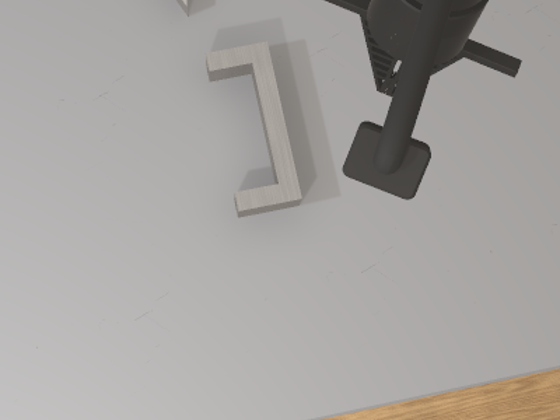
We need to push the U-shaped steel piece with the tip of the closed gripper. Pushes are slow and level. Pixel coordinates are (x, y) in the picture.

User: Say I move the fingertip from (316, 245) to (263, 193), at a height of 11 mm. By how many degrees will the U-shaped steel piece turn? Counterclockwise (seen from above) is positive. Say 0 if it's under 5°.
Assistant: -12
